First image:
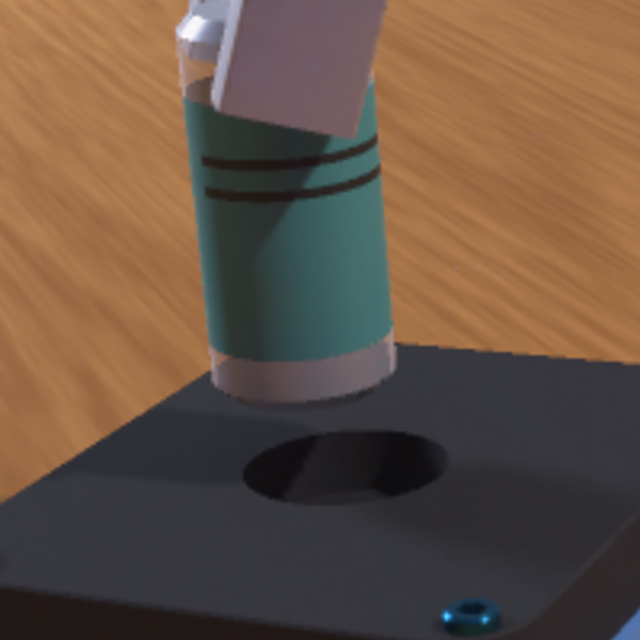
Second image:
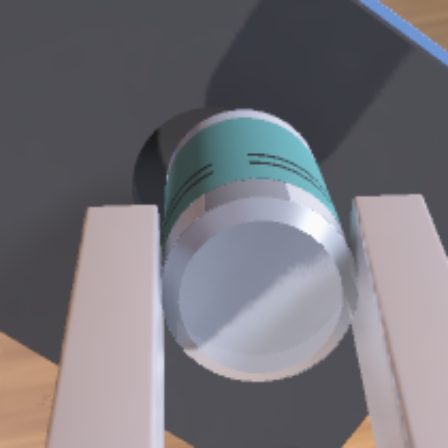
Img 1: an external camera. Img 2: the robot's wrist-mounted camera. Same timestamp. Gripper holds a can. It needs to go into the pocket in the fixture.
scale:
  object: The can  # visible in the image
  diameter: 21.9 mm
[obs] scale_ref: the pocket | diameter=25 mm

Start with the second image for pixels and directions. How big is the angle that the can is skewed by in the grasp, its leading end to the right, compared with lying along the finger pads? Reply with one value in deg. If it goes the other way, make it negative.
0

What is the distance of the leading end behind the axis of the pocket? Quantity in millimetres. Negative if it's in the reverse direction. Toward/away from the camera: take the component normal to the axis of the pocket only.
-3.1

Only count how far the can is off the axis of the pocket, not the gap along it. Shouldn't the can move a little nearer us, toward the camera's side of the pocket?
No
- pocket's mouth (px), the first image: (346, 466)
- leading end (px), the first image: (305, 386)
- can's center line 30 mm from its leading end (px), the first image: (283, 141)
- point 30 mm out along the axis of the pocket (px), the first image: (325, 225)
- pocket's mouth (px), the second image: (213, 186)
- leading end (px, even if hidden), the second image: (241, 180)
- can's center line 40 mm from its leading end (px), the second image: (257, 279)
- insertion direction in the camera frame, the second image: [-0.05, -0.35, 0.94]
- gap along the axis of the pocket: 9.4 mm
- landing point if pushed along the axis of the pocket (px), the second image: (238, 163)
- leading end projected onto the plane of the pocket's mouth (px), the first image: (312, 458)

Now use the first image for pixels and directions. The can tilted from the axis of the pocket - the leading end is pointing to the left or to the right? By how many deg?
0 deg
